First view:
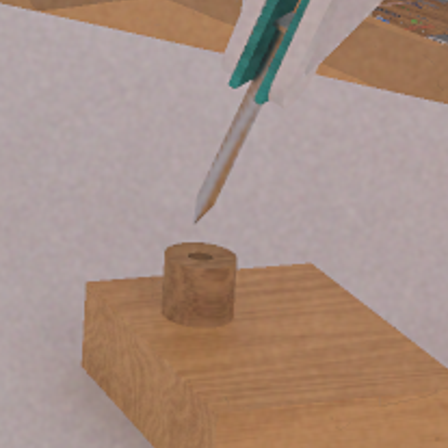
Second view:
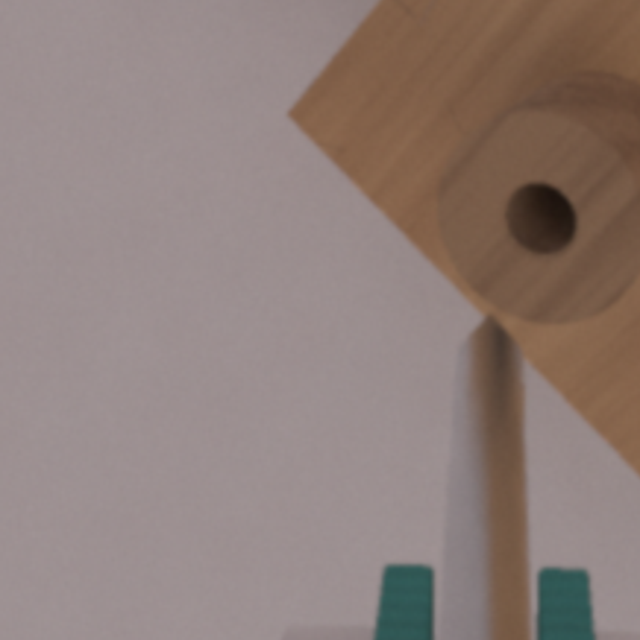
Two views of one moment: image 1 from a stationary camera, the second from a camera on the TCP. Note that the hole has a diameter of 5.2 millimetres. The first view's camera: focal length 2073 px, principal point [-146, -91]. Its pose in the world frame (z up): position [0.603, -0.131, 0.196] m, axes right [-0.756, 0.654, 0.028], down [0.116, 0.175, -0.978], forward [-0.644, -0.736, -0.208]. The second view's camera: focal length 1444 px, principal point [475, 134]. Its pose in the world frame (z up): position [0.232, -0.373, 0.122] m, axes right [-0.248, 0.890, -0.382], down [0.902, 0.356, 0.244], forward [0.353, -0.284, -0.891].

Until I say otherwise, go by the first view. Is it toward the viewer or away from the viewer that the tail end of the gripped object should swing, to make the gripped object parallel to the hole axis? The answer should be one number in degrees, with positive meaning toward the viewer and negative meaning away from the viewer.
-11

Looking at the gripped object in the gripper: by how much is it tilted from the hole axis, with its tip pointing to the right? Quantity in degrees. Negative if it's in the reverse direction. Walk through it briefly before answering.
Tip at [194, 223]
20 mm back along its center line: [231, 146]
If it were straight, that would be at [200, 132]
The difference has a component of 31.6 px to the right
At about 4.89 px/mm, that's 31.6 / 4.89 = 6.5 mm
Its tail end leans asin(6.5 / 20) = 19° that way, so its tip points to the left
Answer: -19

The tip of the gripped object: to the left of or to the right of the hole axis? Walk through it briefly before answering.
Tip at [194, 223], hole at [200, 255]
Gap along the axis ≈ 8.5 mm
Pushed straight in, it lands at [192, 260]
Its miss has a component of 8.3 px to the left
Scale that way ≈ 4.78 px/mm
Offset = 8.3 / 4.78 = 1.7 mm
Answer: Left

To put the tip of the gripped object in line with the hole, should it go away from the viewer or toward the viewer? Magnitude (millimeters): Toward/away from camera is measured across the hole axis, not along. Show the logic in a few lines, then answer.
The first view: tip at [194, 223], hole at [200, 255]
The second view: tip at [490, 318], hole at [539, 220]
Let g be the gap along the axis, d the offset away from the first view's camera, and s the offset to the right in the first view
s ≈ -1.7 mm
In the first view it looks 6.6 mm out along the axis: 0.93 g + 0.36 d = 6.6
In the second view it looks 2.7 mm across the axis (down is positive): -0.93 d + 0.37 s = 2.7
Solving: g = 8.5 mm, d = -3.6 mm
Answer: Away, 3.6 mm
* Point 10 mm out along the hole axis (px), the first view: [203, 211]
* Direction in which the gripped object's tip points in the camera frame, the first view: [-0.31, 0.85, 0.42]
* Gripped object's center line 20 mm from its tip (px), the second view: [487, 482]
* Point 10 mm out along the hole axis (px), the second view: [484, 267]
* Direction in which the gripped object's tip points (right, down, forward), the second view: [0.02, -0.30, 0.96]
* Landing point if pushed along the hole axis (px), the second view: [536, 275]
